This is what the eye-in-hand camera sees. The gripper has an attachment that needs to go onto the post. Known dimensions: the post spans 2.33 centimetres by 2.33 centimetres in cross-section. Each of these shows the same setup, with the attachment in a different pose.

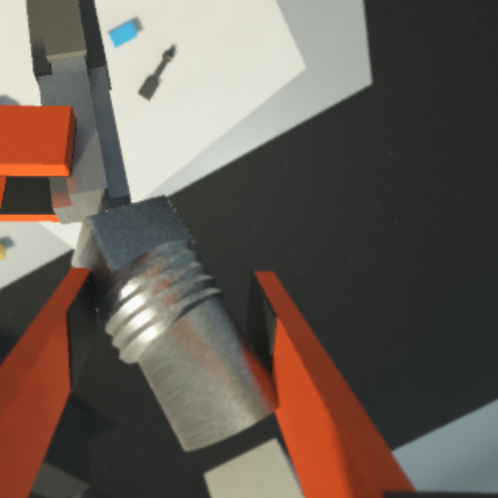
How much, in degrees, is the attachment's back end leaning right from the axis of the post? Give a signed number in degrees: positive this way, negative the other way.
18

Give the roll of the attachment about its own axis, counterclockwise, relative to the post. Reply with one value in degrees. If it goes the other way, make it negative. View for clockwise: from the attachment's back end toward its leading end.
-21

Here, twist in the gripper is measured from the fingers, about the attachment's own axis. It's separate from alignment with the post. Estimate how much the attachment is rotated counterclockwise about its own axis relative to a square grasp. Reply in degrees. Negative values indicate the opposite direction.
-22

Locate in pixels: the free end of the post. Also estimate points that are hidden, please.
(95, 210)

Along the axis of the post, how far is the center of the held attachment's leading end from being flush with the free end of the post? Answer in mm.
7.1 mm

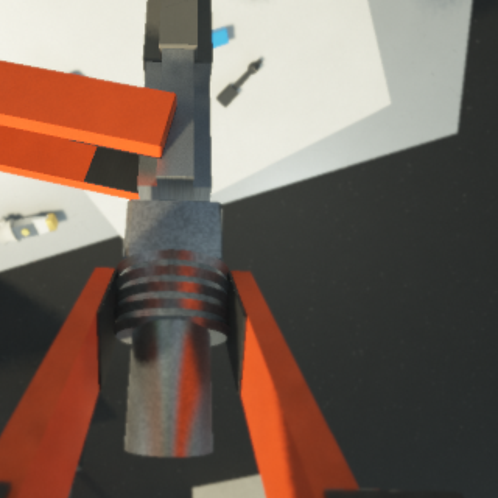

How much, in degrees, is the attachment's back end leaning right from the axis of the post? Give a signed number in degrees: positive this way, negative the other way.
0

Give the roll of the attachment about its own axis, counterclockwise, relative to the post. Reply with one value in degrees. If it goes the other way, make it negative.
0

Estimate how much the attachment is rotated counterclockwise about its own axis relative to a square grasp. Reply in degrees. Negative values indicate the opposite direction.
0

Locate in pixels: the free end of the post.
(174, 195)

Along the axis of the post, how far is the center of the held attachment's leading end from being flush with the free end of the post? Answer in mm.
9.3 mm

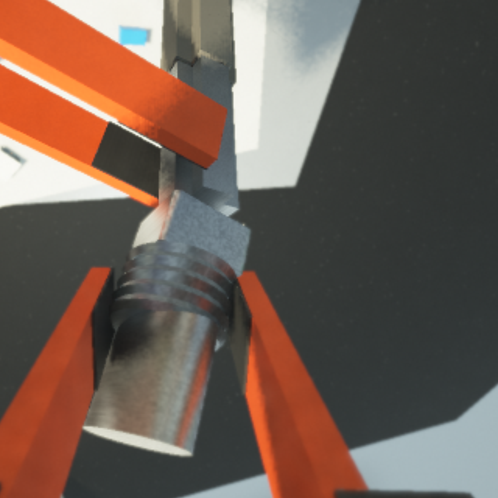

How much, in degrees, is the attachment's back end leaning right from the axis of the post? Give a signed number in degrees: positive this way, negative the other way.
-14

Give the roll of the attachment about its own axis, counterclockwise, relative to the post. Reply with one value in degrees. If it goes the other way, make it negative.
0

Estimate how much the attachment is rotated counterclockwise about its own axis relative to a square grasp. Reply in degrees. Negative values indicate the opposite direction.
-28

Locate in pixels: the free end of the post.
(198, 207)

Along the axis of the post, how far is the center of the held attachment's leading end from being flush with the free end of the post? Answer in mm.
5.7 mm

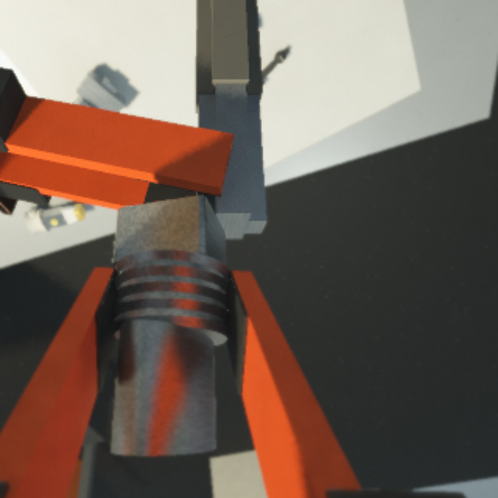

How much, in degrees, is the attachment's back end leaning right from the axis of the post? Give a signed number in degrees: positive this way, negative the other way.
1

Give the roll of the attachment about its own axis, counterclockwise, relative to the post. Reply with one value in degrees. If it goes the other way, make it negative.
18

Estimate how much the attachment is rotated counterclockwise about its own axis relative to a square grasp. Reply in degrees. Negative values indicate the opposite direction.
20

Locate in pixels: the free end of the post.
(230, 227)

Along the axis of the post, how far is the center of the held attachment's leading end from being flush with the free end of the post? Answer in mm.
4.4 mm

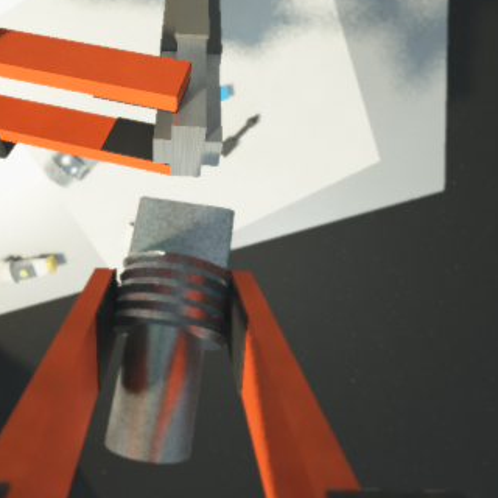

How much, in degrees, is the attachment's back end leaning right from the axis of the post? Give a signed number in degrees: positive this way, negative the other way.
-7

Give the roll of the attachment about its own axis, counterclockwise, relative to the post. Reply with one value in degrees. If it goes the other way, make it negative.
1

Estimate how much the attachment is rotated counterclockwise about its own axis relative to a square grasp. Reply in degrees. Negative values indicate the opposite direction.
1

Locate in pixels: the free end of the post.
(187, 153)

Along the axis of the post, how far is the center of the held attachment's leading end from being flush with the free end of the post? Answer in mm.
28.0 mm

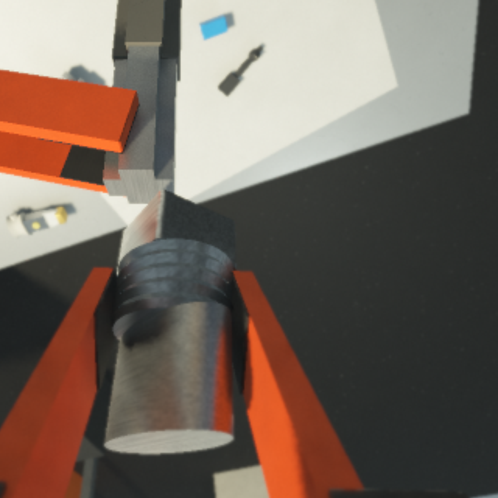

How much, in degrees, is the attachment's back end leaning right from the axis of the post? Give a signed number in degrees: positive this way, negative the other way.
-3

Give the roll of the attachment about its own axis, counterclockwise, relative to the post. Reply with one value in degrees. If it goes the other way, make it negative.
-33

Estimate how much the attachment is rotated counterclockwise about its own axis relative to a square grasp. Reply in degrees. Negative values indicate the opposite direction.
-30

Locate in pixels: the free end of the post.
(140, 188)

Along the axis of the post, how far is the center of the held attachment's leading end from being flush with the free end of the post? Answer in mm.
14.5 mm

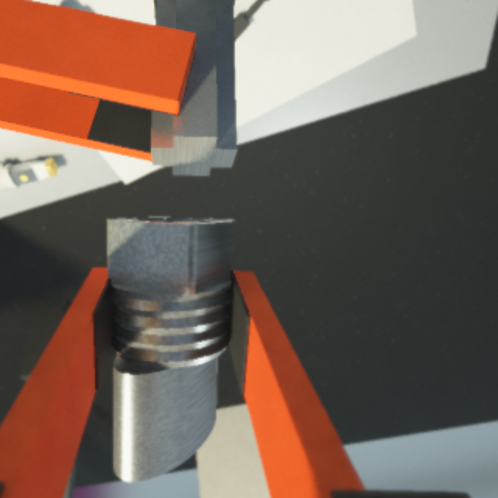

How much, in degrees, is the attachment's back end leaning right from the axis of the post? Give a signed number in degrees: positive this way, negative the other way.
0

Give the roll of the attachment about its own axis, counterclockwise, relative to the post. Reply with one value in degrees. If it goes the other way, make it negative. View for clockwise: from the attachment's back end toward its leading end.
30

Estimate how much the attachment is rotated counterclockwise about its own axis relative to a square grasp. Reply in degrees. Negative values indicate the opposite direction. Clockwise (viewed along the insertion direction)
30

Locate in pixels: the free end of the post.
(192, 158)

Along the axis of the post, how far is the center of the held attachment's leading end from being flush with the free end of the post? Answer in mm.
16.6 mm

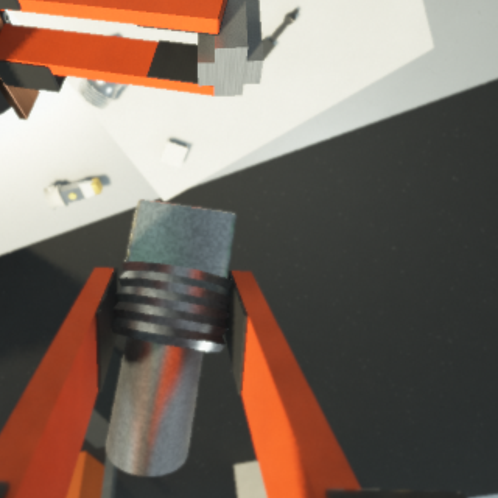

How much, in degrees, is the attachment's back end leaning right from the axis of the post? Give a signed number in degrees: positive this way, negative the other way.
-9

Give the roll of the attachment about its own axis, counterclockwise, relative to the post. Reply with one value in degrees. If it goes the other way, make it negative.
-3

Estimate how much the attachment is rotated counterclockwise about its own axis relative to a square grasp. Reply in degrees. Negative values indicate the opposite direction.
3

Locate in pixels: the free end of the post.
(229, 73)

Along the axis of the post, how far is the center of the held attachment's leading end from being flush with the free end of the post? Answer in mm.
60.9 mm
